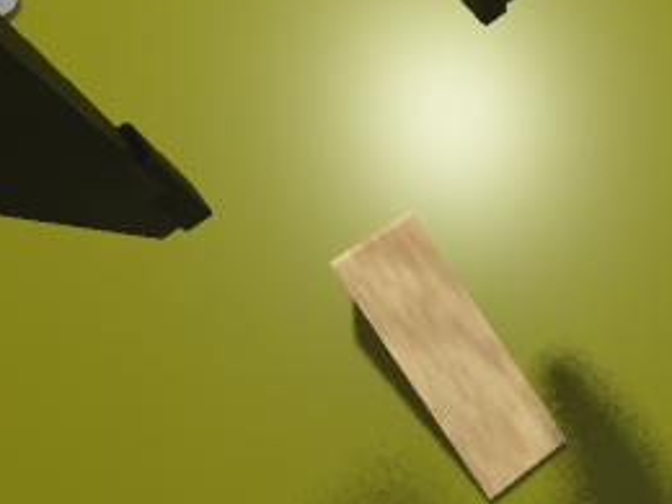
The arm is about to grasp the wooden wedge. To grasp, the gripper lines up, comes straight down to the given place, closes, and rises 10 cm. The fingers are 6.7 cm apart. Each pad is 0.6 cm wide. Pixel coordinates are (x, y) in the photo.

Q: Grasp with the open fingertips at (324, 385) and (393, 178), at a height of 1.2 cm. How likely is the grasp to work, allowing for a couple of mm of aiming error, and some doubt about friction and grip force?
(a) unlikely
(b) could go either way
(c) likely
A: a
